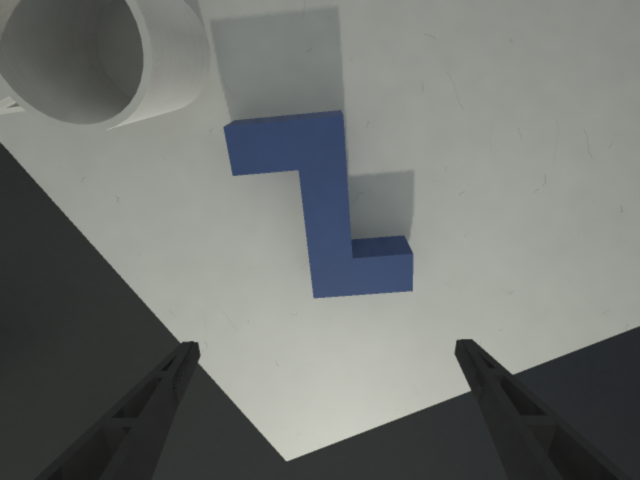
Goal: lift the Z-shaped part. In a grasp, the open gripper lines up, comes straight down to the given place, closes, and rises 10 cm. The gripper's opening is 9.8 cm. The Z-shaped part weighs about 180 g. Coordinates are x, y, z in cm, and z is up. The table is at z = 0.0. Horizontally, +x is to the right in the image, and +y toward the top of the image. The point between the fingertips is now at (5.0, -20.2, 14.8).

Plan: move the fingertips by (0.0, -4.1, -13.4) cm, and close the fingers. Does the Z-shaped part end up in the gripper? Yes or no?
No

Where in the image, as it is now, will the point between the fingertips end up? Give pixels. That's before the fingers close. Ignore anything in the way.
(325, 270)

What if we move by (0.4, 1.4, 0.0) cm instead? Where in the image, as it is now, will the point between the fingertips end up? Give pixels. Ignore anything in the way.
(338, 317)

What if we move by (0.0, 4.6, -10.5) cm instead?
(325, 165)

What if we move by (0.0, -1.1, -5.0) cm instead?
(325, 299)

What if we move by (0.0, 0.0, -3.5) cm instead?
(326, 297)

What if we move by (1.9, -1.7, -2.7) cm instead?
(367, 337)

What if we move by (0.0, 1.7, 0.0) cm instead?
(327, 311)

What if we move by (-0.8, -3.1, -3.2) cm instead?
(310, 353)

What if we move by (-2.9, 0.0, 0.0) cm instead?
(250, 346)
